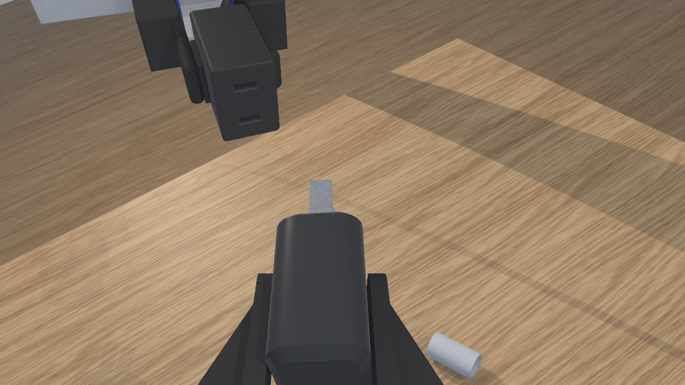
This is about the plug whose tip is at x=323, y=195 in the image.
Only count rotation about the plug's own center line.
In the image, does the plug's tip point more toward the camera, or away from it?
Away
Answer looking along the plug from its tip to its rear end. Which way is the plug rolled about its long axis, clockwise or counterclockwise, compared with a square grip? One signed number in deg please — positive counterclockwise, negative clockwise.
-6
